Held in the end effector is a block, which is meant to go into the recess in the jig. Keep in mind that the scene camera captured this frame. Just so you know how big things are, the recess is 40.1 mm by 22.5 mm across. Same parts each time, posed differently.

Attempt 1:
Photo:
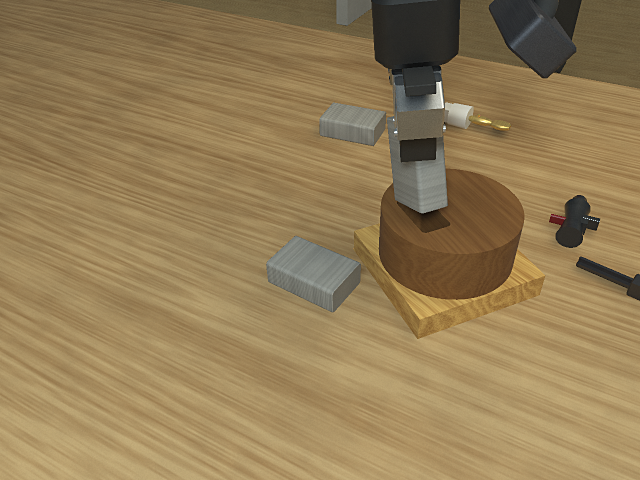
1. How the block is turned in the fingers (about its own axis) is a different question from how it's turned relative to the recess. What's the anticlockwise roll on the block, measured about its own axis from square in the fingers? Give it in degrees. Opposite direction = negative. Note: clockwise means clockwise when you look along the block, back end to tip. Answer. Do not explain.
27
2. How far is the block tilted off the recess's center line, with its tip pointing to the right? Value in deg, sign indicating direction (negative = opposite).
10
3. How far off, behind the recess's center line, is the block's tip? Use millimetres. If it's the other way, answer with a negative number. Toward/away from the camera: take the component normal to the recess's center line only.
2
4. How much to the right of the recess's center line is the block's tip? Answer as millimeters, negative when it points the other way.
-2
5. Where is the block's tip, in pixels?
(420, 202)
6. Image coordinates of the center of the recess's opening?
(422, 213)
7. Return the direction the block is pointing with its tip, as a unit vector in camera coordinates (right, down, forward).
[0.14, 0.92, 0.38]
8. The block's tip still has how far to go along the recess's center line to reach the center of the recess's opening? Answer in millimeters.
7 mm

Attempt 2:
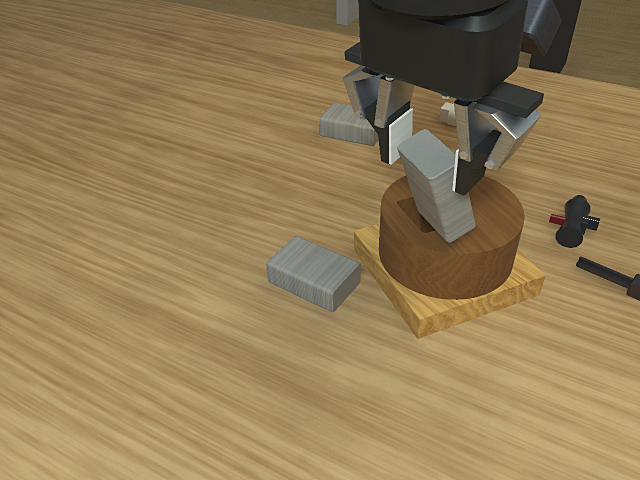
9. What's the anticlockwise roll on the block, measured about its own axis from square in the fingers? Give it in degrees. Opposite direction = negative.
-24
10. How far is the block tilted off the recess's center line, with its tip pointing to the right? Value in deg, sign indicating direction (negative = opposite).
15
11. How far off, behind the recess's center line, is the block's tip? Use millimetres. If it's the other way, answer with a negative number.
-22
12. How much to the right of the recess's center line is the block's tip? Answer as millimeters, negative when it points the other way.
16
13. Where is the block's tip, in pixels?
(445, 217)
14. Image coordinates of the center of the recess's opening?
(422, 213)
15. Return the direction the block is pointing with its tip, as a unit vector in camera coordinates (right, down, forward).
[0.33, 0.61, 0.72]
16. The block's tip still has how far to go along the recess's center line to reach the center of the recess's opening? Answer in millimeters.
15 mm

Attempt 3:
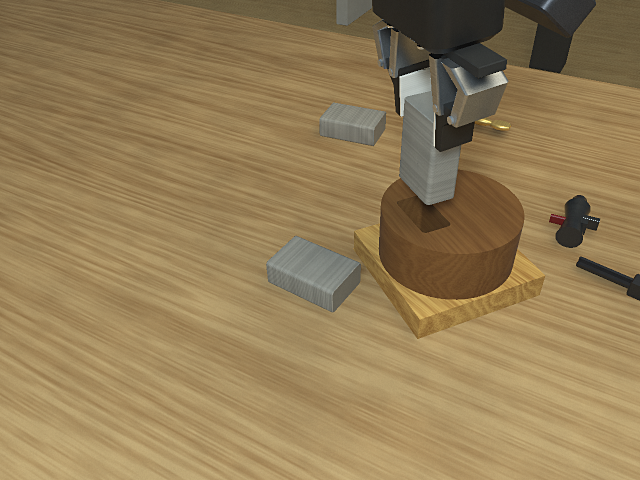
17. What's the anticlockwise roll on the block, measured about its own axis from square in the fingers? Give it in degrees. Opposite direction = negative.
0
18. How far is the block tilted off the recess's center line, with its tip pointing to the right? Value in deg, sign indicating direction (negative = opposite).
0
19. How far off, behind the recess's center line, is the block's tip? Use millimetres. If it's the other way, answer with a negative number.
0
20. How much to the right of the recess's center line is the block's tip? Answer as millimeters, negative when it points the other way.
0
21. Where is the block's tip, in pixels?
(425, 186)
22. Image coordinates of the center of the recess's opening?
(422, 213)
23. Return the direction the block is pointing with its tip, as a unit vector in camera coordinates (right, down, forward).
[0.03, 0.76, 0.64]
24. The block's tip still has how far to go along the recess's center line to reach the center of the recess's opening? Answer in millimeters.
23 mm

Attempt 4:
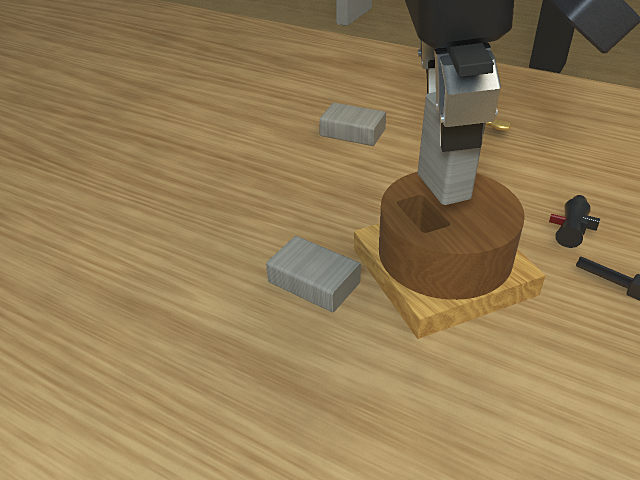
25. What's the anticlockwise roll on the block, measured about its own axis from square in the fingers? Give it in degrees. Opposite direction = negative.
18
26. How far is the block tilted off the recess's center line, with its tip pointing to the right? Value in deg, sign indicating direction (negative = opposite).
-1
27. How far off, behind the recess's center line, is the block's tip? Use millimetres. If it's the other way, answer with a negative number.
-3
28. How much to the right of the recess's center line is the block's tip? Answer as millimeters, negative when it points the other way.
12
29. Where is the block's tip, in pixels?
(443, 185)
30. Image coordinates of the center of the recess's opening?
(422, 213)
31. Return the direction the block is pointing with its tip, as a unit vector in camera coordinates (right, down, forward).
[0.02, 0.74, 0.67]
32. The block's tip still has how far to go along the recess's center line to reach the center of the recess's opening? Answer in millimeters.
27 mm

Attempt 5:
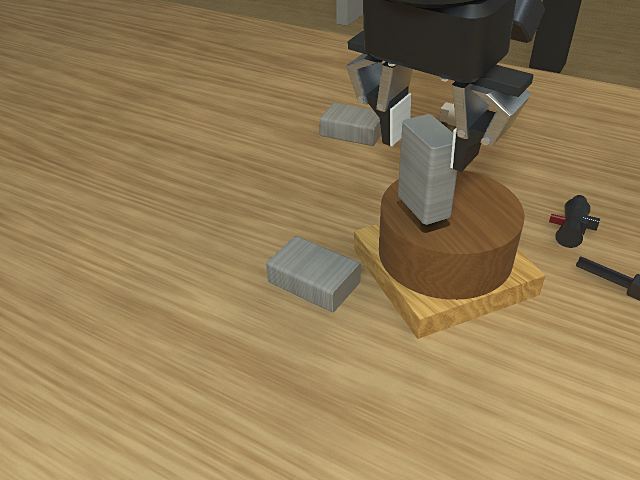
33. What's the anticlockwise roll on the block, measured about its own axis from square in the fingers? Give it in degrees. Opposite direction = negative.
-29
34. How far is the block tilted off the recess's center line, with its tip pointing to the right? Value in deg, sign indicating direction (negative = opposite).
0
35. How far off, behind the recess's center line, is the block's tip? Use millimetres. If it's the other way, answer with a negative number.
0
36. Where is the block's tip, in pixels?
(423, 205)
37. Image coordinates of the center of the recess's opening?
(422, 213)
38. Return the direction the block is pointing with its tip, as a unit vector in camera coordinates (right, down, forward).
[0.03, 0.76, 0.64]
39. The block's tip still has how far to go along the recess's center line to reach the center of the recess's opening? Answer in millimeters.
6 mm

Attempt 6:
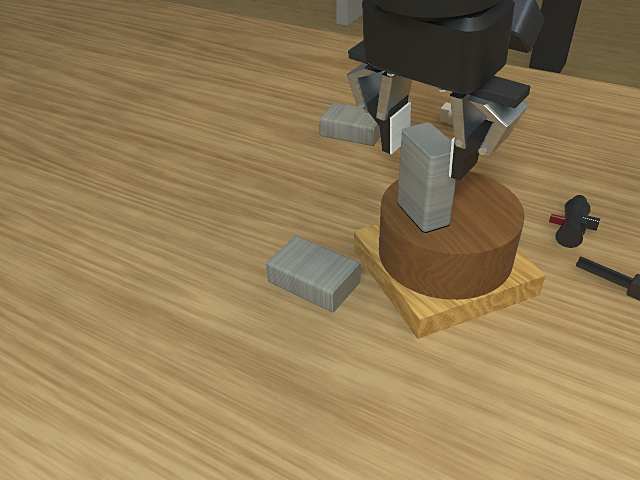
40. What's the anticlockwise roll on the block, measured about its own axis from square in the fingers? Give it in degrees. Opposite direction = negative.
-28
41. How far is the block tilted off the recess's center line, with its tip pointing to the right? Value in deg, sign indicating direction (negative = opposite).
0
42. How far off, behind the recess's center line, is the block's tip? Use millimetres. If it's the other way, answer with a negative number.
0
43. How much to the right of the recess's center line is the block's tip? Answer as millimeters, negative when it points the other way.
0
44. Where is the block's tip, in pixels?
(422, 212)
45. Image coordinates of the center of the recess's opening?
(422, 213)
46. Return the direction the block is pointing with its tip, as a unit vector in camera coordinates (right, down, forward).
[0.03, 0.76, 0.65]
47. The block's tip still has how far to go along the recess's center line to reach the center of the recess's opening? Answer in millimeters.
0 mm

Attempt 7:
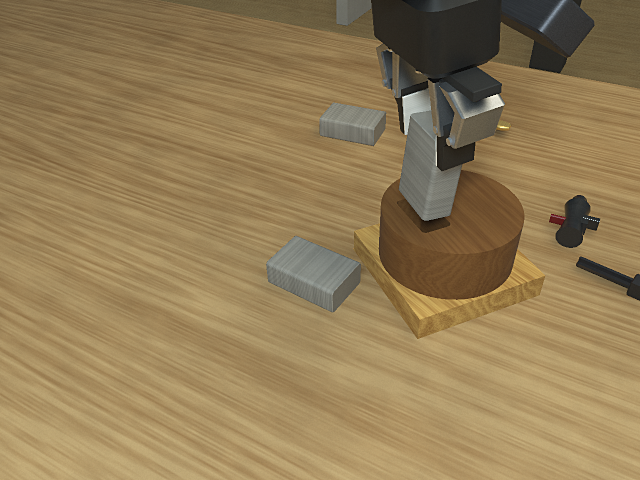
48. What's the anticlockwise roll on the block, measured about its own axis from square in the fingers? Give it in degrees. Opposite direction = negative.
0
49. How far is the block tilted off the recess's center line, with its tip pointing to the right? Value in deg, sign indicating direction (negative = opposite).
-4
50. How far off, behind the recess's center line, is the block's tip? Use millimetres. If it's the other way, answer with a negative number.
0
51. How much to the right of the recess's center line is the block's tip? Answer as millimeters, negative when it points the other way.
0
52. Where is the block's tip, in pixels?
(423, 201)
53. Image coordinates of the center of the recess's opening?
(422, 213)
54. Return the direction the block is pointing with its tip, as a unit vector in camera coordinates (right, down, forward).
[-0.04, 0.76, 0.65]
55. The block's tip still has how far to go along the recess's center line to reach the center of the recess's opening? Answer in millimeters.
10 mm

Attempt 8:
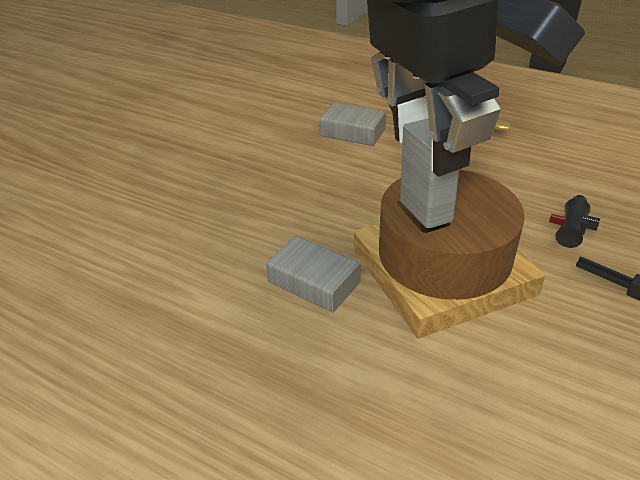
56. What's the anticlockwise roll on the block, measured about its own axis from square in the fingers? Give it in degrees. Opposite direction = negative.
0
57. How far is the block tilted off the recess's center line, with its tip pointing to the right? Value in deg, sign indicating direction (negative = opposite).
2
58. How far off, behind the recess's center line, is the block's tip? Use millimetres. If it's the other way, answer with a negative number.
-2
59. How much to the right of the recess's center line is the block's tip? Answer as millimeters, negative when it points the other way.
2
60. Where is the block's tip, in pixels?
(426, 210)
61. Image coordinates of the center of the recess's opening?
(422, 213)
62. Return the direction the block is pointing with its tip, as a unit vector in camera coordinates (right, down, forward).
[0.05, 0.79, 0.61]
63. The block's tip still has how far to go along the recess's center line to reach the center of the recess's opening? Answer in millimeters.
4 mm
